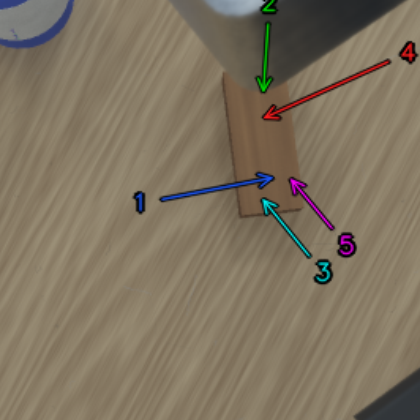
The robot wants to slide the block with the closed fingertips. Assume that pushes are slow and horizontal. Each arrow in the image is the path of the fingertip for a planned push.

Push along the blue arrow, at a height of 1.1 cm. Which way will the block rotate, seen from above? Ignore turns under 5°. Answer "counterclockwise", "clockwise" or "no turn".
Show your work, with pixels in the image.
The push goes from (161, 199) to (271, 178).
In the image, it goes mostly right.
The center of mass is at (261, 142).
The push's line passes below the center of mass.
Pushing right, below the center of mass, turns it counterclockwise.
Answer: counterclockwise
